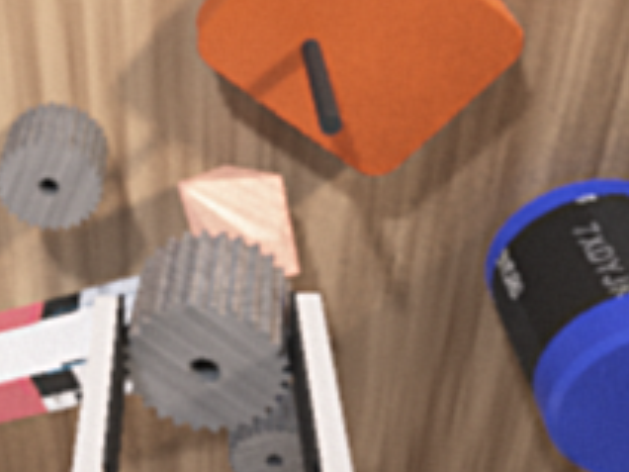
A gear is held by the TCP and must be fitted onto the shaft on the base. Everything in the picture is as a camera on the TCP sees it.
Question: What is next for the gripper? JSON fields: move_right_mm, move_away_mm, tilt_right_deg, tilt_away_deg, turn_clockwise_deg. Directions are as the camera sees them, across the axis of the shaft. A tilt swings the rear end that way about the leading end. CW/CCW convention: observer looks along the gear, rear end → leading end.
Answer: {"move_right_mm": 27.3, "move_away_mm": -11.7, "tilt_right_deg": 6, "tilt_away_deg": 2, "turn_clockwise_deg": 0}

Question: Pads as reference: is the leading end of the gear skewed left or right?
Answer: Right

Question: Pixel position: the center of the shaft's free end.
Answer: (330, 125)

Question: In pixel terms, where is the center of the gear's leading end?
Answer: (215, 291)

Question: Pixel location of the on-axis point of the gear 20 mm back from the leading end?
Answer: (204, 367)

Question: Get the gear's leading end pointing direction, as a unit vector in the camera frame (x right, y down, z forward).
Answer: [0.16, -0.47, 0.87]

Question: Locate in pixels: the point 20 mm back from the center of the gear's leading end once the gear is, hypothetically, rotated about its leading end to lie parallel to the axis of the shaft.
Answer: (218, 370)

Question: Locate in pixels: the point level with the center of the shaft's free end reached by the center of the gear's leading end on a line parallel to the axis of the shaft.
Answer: (211, 187)

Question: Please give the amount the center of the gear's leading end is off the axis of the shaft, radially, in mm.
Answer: 30 mm
